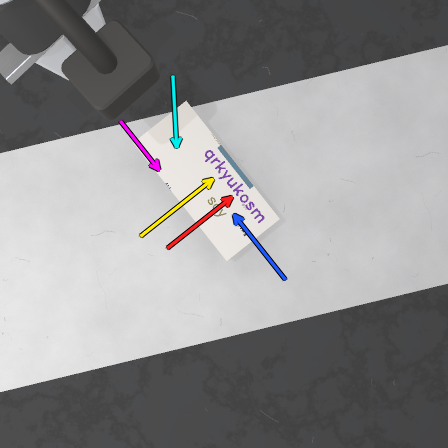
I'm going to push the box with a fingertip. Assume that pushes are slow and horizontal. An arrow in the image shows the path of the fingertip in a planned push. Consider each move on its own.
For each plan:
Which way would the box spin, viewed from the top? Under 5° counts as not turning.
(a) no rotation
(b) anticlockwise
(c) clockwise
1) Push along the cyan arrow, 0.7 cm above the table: b
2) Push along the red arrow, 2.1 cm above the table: b
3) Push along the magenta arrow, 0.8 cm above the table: b
